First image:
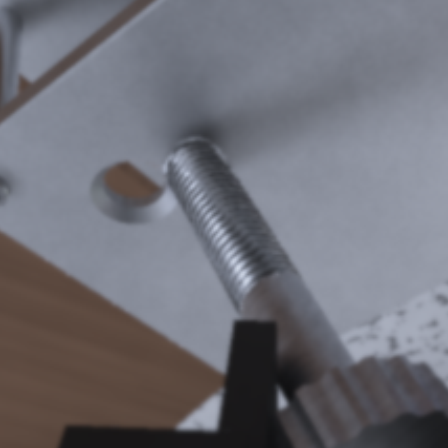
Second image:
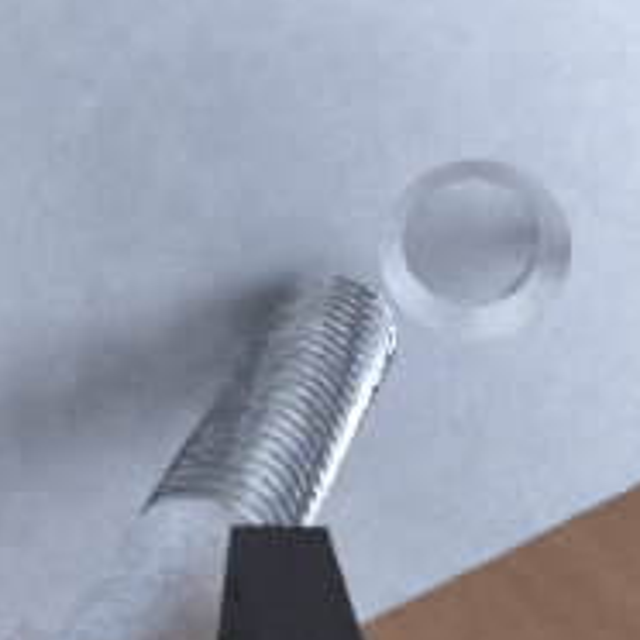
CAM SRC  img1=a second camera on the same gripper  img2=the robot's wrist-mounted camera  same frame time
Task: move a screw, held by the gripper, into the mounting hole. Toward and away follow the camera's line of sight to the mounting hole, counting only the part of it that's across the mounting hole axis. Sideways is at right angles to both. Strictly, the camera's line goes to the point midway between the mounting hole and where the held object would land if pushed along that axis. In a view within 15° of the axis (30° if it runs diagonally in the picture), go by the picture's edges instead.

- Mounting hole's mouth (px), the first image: (134, 193)
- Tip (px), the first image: (192, 164)
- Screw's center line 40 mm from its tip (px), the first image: (313, 370)
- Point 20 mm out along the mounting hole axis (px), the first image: (137, 313)
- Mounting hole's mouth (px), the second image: (474, 249)
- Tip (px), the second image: (336, 328)
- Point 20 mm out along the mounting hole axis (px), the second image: (526, 339)
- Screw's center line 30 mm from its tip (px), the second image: (193, 576)
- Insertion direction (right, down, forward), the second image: [0.19, -0.20, 0.96]
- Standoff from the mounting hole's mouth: 1.3 mm
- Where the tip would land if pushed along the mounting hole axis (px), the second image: (334, 323)
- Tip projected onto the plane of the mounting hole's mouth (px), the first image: (191, 156)

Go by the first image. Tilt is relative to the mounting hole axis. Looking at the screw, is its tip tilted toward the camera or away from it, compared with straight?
away

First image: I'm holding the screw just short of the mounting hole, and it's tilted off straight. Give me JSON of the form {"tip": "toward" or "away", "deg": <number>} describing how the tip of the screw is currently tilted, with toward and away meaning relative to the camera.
{"tip": "away", "deg": 12}

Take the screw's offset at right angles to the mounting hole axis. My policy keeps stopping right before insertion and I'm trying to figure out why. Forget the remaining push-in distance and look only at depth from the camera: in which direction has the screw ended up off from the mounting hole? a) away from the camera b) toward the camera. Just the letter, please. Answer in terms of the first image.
b

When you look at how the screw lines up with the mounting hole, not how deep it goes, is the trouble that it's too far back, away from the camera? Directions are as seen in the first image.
No

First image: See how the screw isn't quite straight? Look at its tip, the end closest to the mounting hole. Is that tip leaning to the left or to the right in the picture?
Left

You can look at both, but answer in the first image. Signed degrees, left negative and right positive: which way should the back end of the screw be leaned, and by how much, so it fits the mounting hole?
-15°
